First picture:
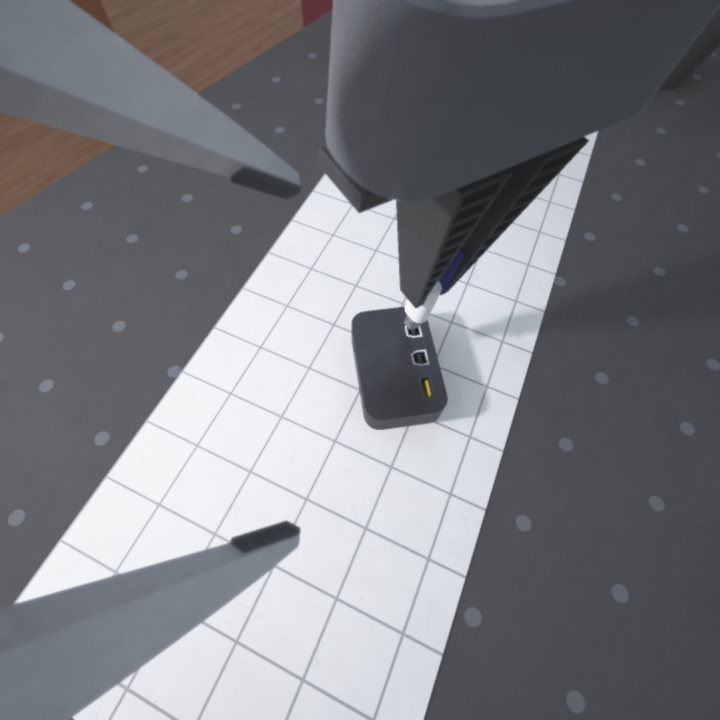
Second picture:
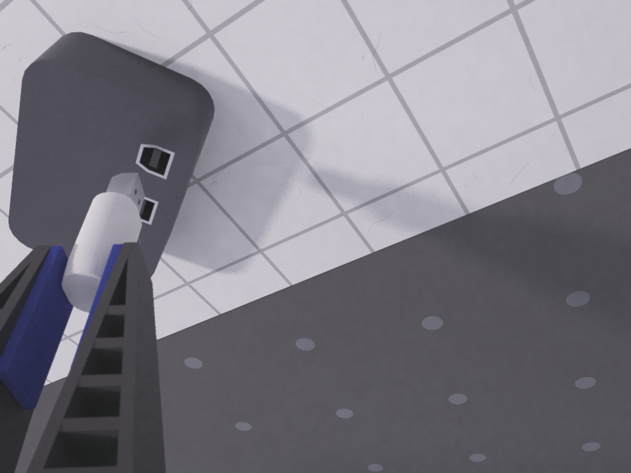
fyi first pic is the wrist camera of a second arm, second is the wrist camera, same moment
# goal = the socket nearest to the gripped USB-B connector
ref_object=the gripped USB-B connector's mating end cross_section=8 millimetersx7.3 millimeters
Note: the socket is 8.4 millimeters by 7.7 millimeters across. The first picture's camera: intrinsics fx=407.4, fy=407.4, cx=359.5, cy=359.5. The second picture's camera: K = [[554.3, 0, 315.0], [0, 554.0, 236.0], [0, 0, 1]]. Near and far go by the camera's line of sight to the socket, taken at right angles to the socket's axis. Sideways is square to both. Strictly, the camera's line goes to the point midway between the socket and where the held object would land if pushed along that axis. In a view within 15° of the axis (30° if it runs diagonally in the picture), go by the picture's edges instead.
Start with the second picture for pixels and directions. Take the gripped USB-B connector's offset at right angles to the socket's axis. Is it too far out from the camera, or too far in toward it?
Too far out from the camera, 2.5 mm.

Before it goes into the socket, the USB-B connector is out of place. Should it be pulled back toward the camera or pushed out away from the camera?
Pulled back

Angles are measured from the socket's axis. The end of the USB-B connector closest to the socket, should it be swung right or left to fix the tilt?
It should be swung right.

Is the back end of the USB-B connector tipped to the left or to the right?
right

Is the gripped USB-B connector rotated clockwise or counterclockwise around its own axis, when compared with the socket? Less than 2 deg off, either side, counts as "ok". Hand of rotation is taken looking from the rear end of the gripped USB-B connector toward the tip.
counterclockwise

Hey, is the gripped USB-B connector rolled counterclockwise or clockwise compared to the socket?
counterclockwise
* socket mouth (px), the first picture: x=413, y=330
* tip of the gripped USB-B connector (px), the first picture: x=411, y=323
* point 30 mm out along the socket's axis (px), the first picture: x=420, y=302
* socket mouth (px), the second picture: x=154, y=160
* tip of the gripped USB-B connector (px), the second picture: x=128, y=184
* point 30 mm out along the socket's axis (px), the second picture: x=118, y=226
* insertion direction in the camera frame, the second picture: [0.08, -0.65, 0.76]
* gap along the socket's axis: 1.17 cm
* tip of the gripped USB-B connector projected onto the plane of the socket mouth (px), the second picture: x=141, y=160
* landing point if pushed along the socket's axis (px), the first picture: x=408, y=333

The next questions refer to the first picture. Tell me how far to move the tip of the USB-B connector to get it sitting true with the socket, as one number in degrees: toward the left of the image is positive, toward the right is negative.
-6°
